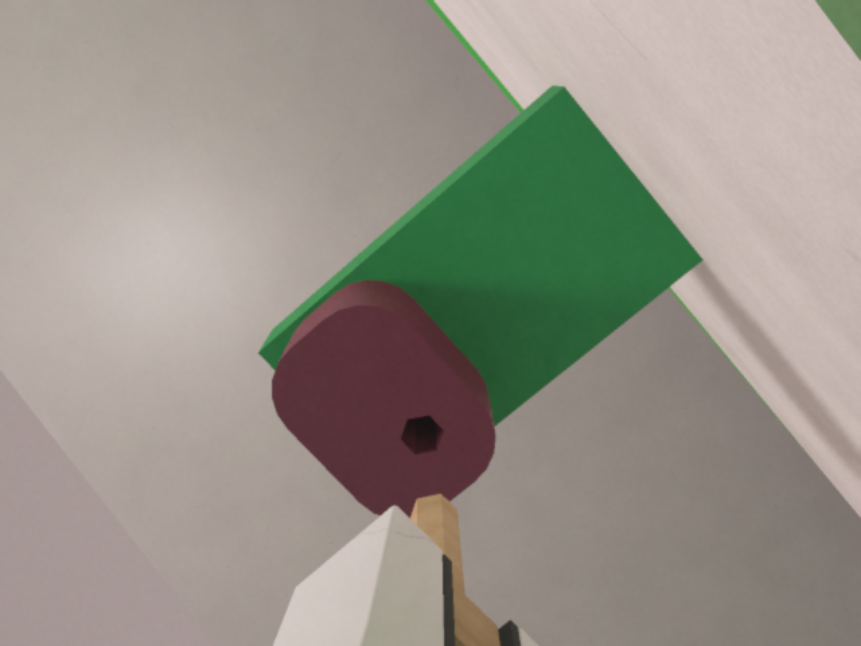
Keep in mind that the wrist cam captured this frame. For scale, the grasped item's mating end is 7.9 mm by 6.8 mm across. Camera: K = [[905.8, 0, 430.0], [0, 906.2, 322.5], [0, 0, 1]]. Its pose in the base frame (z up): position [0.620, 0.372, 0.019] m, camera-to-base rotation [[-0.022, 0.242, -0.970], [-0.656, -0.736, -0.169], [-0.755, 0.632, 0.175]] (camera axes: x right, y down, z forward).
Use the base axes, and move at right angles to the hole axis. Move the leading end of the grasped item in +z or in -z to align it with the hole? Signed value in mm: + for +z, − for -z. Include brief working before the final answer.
Move right ≈ -2.2 mm, along [-0.02, -0.66, -0.75]
Move away from the camera ≈ 2.3 mm, along [-0.03, -0.75, 0.66]
z: -2.2 × -0.75 + 2.3 × 0.66 = 3.2 mm
Final answer: 3.2
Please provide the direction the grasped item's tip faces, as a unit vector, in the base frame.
[-1.00, 0.06, 0.00]
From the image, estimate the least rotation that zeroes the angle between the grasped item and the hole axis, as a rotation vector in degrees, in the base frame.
[0, 0, 1]
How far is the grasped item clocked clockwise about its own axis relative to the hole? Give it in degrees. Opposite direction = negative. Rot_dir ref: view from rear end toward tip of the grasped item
-1
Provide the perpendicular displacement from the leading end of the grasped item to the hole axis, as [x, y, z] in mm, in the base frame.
[0.0, -0.3, 3.1]
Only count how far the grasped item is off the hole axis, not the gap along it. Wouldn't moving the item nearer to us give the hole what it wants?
No
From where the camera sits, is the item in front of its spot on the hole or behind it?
in front
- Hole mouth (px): x=422, y=435
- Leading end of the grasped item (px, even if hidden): x=433, y=513
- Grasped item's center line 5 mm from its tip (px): x=434, y=529
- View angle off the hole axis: 23 degrees
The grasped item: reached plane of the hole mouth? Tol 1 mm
No
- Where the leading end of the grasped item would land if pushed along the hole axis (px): x=432, y=424
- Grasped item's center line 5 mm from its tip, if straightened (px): x=433, y=528
